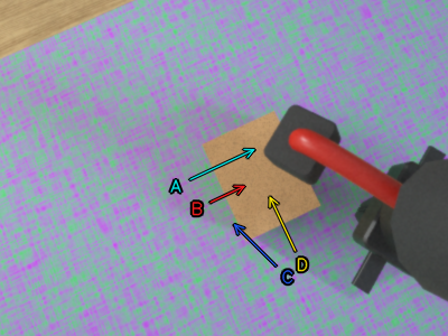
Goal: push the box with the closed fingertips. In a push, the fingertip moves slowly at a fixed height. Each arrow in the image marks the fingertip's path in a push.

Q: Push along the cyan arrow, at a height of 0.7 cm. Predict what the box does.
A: It slides, and turns clockwise by about 50° (seen from above).
